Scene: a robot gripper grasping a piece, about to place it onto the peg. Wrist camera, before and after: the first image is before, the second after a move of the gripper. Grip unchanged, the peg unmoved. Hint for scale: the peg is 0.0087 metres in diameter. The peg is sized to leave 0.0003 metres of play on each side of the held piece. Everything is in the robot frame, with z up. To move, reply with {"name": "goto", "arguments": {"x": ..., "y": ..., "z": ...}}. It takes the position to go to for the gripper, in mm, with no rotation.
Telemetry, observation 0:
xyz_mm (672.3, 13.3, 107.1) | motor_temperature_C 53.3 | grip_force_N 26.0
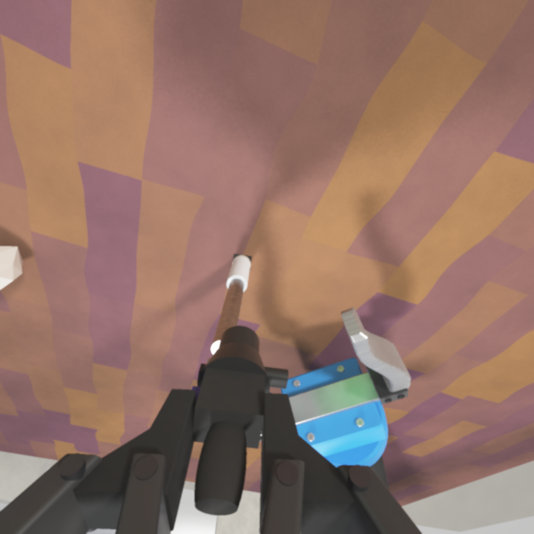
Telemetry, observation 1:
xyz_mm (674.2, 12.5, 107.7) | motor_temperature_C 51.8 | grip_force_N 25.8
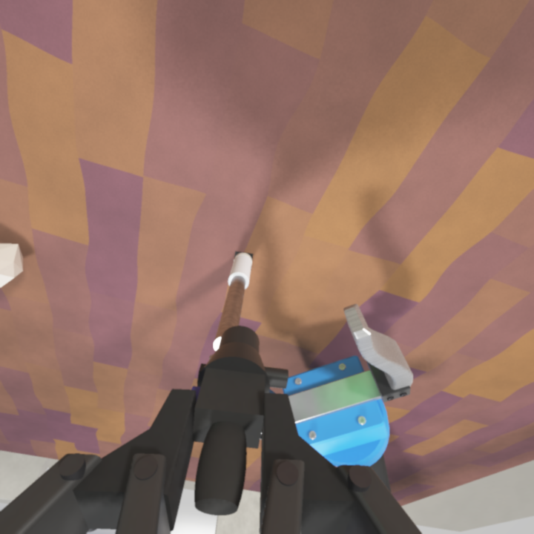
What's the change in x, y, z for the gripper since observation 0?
(1.9, -0.8, 0.6)
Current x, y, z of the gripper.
(674.2, 12.5, 107.7)
